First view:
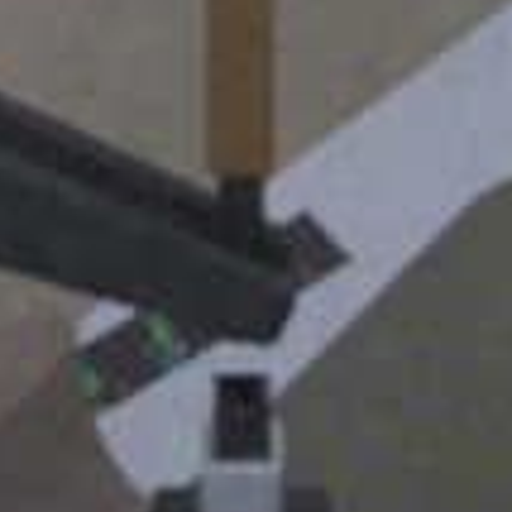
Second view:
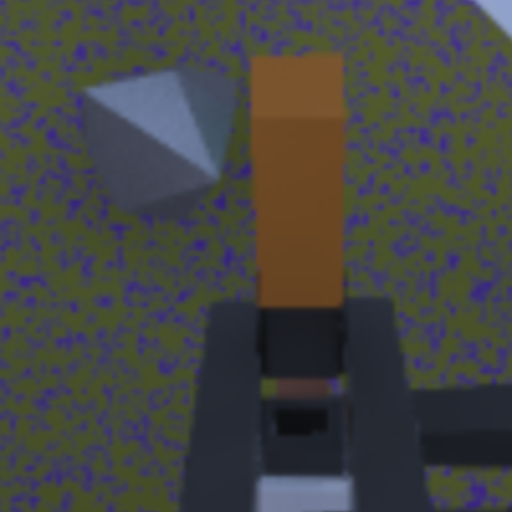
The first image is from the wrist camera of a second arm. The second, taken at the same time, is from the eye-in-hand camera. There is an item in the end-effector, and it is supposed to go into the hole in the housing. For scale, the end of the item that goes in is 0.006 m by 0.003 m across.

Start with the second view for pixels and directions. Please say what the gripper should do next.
It's lined up and straight, so guide it straight in.
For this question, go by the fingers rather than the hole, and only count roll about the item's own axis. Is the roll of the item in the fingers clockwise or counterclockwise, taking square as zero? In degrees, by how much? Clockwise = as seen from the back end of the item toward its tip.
0°
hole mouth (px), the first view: (241, 390)
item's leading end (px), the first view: (241, 333)
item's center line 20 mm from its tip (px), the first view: (241, 169)
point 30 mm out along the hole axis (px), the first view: (240, 147)
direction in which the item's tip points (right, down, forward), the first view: [0.00, 0.96, 0.30]
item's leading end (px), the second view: (302, 384)
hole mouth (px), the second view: (302, 419)
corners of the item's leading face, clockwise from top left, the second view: (275, 372), (329, 371), (330, 396), (275, 397)
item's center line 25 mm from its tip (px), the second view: (300, 253)
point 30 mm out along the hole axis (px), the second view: (299, 266)
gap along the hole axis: 7.3 mm
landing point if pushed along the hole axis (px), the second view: (303, 419)
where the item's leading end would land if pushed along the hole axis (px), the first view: (241, 390)
